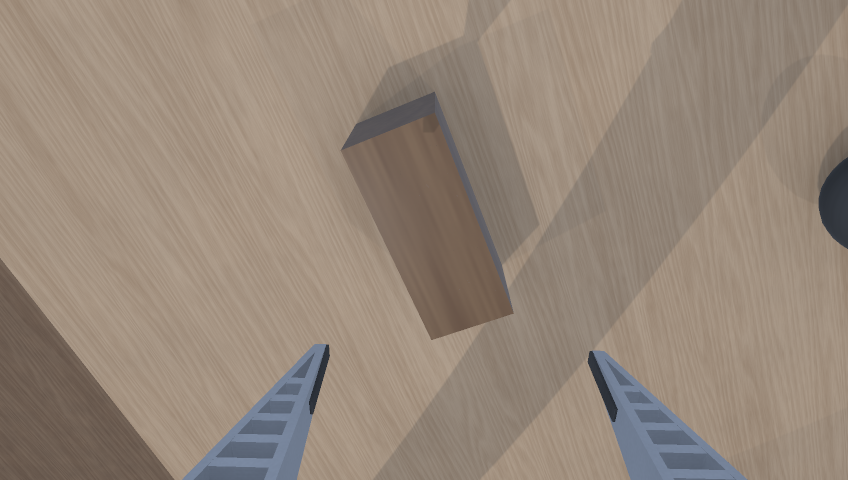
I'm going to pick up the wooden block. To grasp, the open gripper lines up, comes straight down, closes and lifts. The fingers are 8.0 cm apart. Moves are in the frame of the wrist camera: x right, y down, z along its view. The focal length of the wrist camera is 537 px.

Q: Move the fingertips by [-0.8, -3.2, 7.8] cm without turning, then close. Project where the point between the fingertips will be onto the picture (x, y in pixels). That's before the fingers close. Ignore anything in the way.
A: [429, 246]

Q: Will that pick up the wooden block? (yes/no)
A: no

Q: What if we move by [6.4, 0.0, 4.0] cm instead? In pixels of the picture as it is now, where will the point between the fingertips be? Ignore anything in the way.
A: [619, 331]

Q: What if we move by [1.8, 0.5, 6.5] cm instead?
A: [491, 333]

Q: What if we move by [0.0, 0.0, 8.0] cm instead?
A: [447, 316]

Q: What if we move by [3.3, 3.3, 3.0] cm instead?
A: [544, 427]

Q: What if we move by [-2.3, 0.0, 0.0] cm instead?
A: [383, 353]

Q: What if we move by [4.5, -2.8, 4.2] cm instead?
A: [567, 257]

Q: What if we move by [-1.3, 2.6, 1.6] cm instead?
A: [418, 421]

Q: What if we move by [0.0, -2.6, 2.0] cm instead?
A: [454, 264]
